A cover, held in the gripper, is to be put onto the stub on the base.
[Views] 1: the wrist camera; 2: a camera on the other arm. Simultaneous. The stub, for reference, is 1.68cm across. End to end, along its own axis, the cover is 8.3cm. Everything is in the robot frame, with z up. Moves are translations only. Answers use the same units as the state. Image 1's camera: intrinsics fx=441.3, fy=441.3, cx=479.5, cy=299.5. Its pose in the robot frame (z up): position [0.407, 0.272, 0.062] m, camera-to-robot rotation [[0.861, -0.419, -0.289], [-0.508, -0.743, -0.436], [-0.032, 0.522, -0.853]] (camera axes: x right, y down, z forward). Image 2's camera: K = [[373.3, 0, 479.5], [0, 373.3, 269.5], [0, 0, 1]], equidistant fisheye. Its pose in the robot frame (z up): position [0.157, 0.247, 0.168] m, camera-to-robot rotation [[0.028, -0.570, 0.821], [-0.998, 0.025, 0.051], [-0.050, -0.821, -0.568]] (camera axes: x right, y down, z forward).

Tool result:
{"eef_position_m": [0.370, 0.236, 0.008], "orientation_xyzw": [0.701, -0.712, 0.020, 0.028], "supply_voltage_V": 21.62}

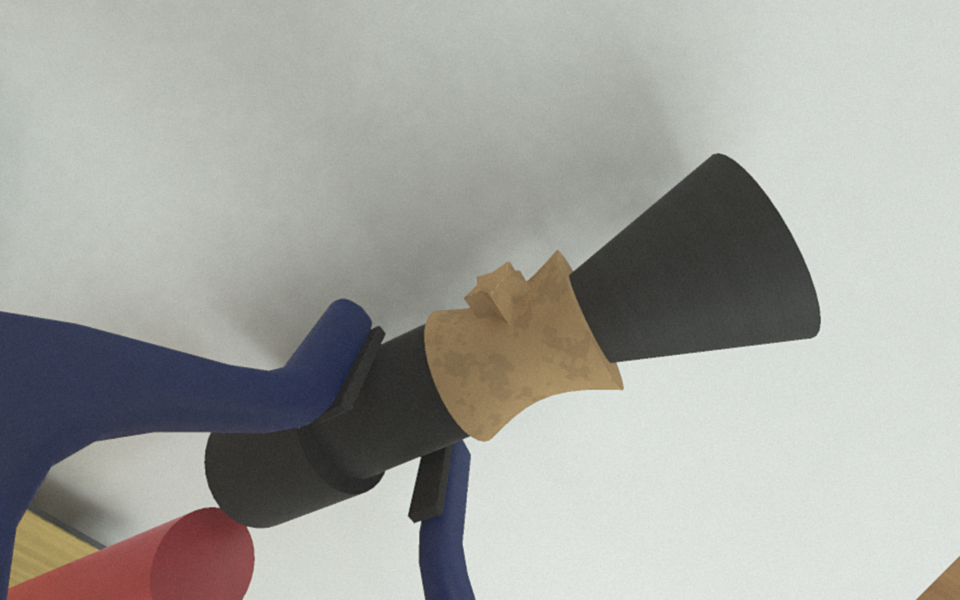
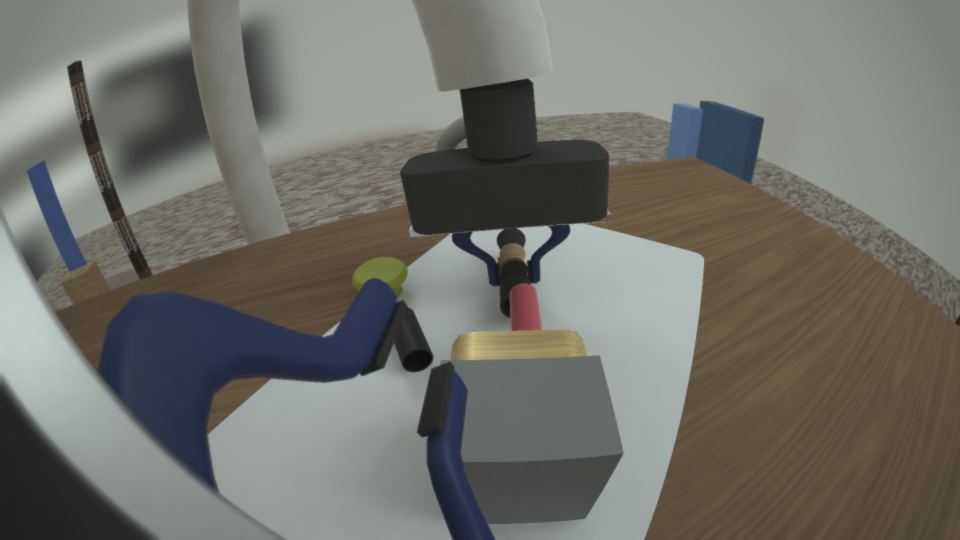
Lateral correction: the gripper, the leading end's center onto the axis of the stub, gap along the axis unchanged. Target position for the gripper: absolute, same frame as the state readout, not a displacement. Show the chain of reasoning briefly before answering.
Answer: Now at [0.370, 0.236, 0.008]
Move by [0.000, -0.003, 0.015]
x: 0.370 + 0.000 = 0.370
y: 0.236 - 0.003 = 0.233
z: 0.008 + 0.015 = 0.023
Final answer: [0.370, 0.233, 0.023]
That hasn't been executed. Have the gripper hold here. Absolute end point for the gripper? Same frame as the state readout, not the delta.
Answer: [0.370, 0.236, 0.008]
